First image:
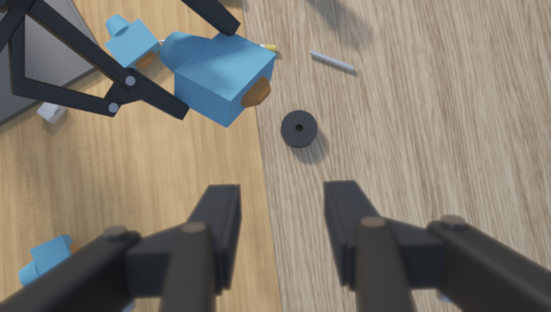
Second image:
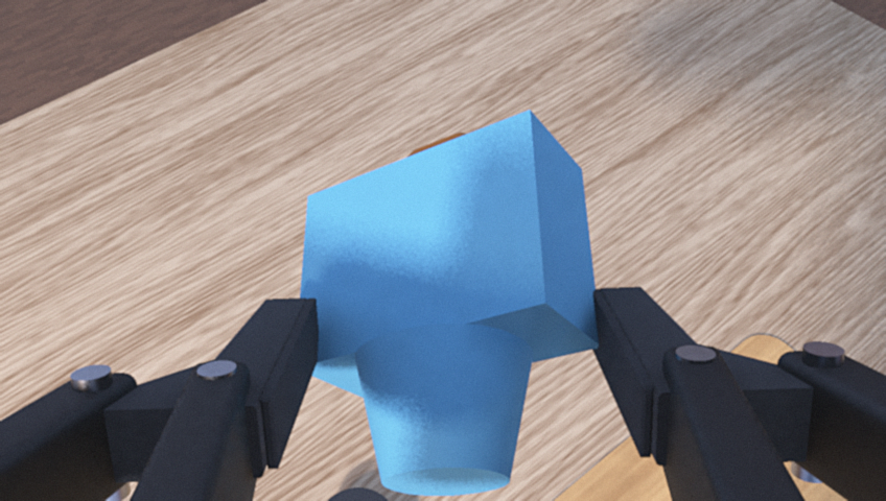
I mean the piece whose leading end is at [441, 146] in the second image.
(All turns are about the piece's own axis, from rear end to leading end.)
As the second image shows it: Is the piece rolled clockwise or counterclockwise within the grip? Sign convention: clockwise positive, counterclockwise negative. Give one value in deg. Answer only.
-31
